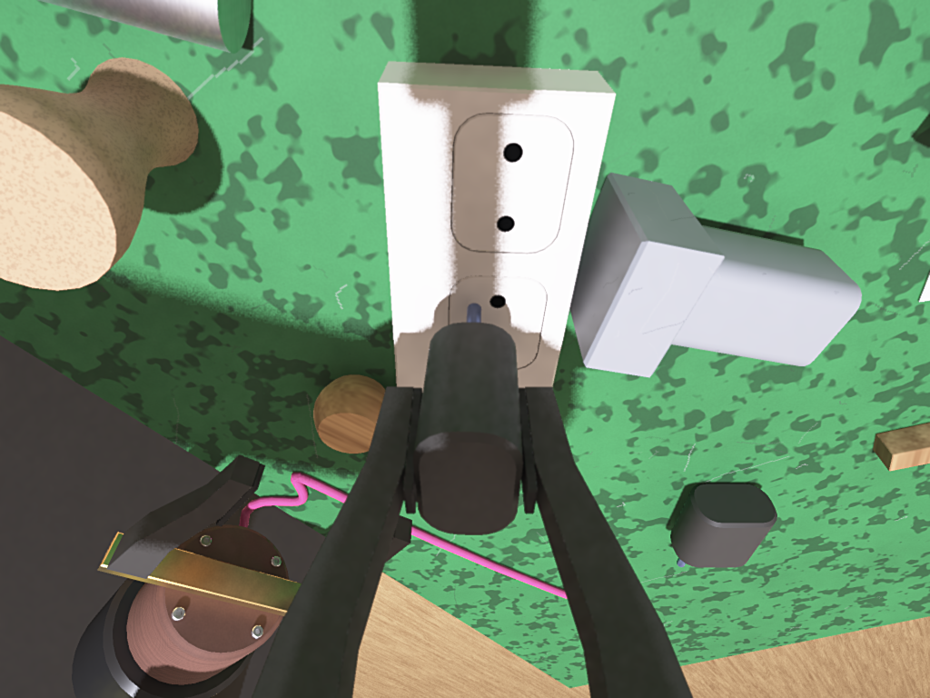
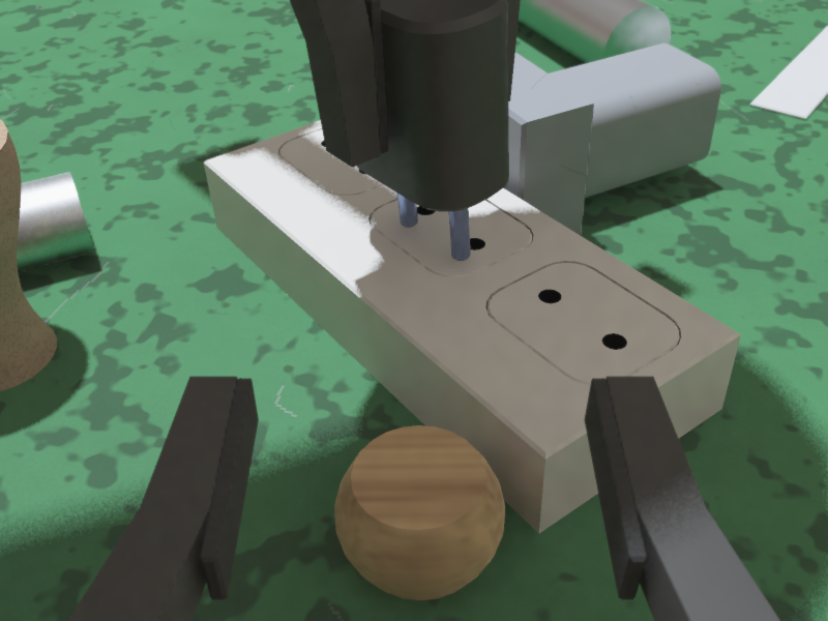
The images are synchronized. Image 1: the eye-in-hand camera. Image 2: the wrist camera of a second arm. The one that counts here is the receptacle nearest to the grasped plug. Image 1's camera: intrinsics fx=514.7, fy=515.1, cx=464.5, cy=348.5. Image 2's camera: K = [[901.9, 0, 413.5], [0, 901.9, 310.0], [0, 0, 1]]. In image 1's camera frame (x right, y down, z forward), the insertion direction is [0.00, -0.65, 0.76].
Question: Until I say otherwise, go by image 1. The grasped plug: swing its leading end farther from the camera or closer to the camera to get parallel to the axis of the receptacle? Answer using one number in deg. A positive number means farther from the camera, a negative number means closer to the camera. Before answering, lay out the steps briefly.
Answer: Leading end at (474, 332)
50 mm back along its center line: (468, 460)
If it were straight, that would be at (476, 463)
The difference has a component of 2.8 px closer to the camera
At about 2.56 px/mm, that's 2.8 / 2.56 = 1.1 mm
Its rear end leans asin(1.1 / 50) = 1° that way, so its leading end points farther from the camera
Answer: -1
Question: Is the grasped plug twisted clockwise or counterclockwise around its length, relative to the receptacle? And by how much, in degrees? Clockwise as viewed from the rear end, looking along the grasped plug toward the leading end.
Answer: Counterclockwise, 2°
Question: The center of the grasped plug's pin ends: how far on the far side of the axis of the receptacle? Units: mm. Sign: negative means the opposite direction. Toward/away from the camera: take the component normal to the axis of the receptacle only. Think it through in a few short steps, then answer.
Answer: Image 1: leading end at (474, 332), receptacle at (495, 326)
Image 2: leading end at (434, 239), receptacle at (449, 226)
Let g be the gap along the axis, d the offset away from image 1's camera, and s the offset to the right in image 1
s ≈ -6.8 mm
In image 1 it looks 1.5 mm out along the axis: 0.62 g + 0.78 d + 0.03 s = 1.5
In image 2 it looks -3.0 mm out along the axis: 0.83 g - 0.4 d + 0.39 s = -3.0
Solving: g = 0.5 mm, d = 1.8 mm
Answer: 1.8
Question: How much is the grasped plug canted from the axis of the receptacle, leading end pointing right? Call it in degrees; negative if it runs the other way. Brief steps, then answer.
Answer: Leading end at (474, 332)
50 mm back along its center line: (468, 460)
If it were straight, that would be at (476, 463)
The difference has a component of 7.8 px left
At about 4.15 px/mm, that's 7.8 / 4.15 = 1.9 mm
Its rear end leans asin(1.9 / 50) = 2° that way, so its leading end points right
Answer: 2
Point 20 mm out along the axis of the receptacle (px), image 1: (498, 370)
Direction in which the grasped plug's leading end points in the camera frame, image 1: [0.04, -0.64, 0.77]
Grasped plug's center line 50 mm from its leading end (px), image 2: (419, 35)
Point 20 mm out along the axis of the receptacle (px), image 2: (449, 153)
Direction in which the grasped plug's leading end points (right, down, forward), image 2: [0.08, 0.77, 0.64]
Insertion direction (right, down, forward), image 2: [0.03, 0.78, 0.63]
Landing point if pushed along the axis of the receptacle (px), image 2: (434, 240)
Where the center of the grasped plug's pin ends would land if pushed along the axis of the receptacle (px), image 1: (473, 332)
